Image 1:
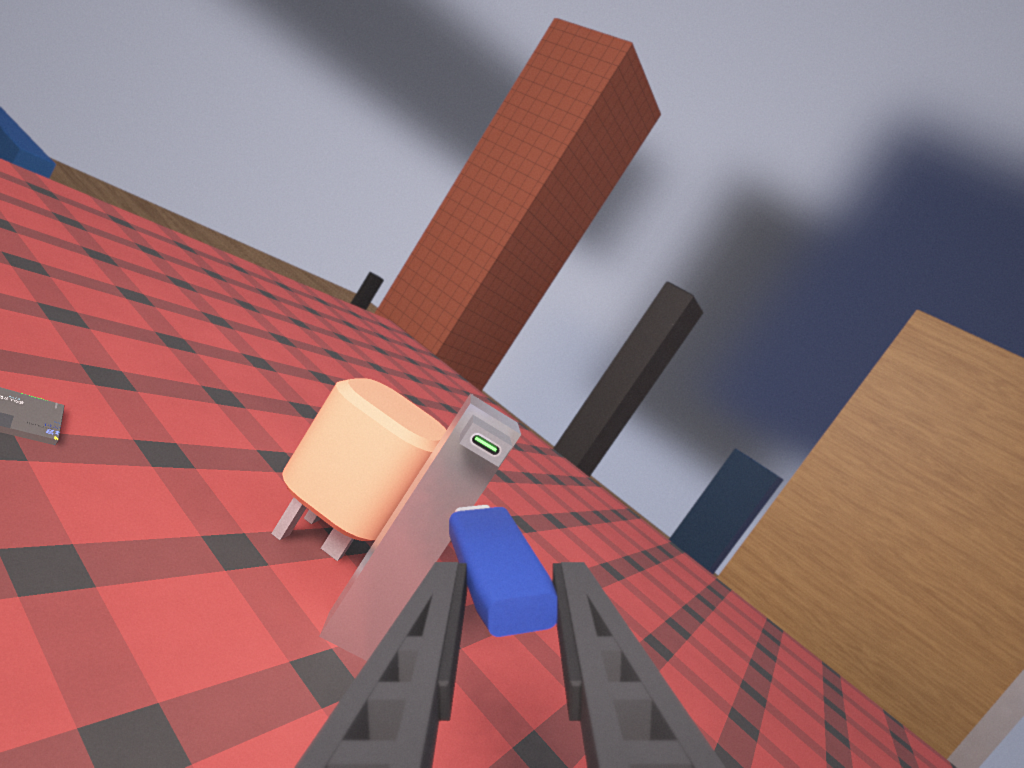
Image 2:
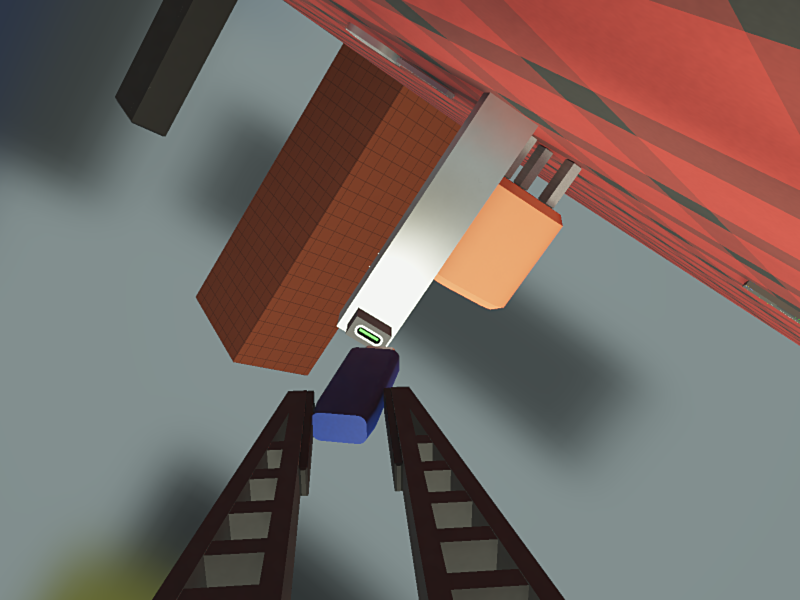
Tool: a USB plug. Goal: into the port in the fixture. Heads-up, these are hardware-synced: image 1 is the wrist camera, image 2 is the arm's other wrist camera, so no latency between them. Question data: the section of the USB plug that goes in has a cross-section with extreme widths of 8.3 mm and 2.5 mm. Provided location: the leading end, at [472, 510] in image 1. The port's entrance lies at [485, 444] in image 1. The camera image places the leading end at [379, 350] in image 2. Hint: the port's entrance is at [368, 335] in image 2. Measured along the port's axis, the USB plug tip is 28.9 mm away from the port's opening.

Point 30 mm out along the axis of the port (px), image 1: [489, 483]
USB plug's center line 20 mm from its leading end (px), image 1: [492, 550]
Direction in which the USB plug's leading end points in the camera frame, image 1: [-0.25, -0.19, 0.95]
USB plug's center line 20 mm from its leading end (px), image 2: [363, 381]
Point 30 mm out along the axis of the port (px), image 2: [365, 375]
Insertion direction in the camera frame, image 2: [-0.01, -0.30, 0.95]
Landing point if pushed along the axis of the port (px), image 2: [380, 314]
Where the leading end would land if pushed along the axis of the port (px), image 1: [472, 468]
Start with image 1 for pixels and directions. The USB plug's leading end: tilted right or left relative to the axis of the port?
Left
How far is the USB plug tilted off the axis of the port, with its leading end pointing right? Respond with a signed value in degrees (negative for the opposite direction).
-11
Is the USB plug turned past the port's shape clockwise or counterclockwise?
counterclockwise
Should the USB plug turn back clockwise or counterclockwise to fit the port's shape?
clockwise
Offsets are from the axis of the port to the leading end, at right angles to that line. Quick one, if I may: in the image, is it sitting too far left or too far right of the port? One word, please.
left
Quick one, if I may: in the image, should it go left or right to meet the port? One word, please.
right
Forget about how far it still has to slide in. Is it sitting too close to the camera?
No
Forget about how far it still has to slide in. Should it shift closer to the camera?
Yes
